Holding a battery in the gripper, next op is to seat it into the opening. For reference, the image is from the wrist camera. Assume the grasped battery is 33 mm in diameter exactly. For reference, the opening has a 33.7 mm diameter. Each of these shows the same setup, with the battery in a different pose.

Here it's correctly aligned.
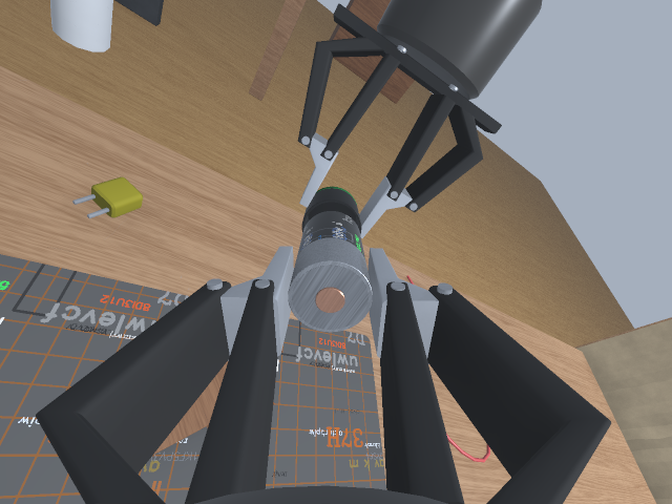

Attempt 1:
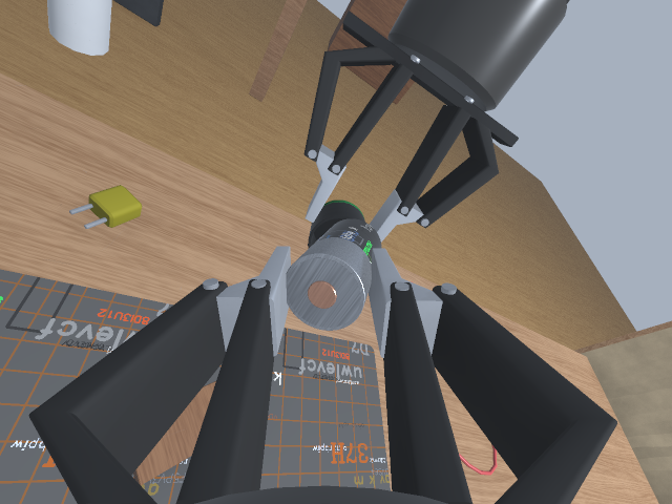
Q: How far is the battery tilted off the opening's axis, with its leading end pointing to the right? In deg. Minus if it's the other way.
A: 14
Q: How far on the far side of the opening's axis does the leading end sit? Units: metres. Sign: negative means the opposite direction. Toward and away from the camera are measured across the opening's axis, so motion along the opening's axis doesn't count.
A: -0.0007
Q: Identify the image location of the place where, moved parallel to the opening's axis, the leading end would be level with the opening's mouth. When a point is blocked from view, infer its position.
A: (352, 243)
